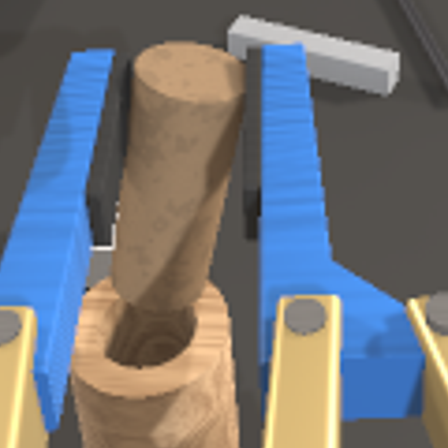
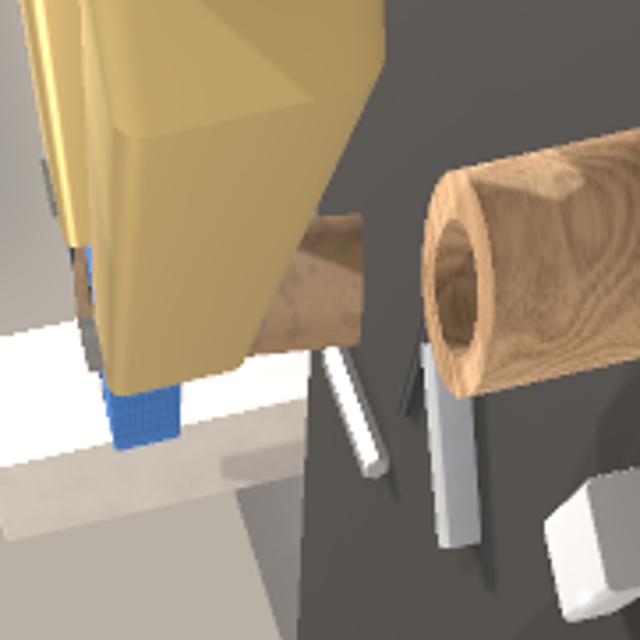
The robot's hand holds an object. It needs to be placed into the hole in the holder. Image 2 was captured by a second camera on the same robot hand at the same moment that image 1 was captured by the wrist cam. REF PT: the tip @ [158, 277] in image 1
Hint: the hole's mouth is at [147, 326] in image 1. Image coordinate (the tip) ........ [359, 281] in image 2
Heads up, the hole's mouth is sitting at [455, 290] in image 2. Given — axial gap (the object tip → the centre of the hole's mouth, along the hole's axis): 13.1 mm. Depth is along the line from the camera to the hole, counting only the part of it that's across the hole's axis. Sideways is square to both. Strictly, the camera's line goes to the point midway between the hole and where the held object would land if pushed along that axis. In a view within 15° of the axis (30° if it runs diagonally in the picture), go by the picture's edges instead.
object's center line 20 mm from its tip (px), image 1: [176, 171]
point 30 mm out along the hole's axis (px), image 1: [128, 190]
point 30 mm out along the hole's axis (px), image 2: [242, 339]
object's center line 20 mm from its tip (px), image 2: [212, 294]
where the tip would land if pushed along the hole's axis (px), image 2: [453, 259]
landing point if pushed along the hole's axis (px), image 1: [165, 334]

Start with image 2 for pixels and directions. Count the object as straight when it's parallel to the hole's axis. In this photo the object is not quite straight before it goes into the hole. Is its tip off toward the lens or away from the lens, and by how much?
Toward the lens, 13°

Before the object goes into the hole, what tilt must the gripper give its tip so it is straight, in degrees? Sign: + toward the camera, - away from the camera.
-13°

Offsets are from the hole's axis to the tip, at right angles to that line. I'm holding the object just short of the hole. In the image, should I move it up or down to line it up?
down

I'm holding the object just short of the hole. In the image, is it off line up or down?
up

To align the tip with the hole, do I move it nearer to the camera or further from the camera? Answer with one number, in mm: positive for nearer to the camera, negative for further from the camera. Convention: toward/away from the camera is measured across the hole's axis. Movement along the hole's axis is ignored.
0.0

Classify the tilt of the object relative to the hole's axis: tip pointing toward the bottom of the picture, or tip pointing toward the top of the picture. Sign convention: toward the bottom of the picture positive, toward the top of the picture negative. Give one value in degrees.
7

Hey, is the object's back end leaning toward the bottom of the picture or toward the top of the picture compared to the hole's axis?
up

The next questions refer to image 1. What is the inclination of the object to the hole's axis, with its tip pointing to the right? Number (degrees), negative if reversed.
-14
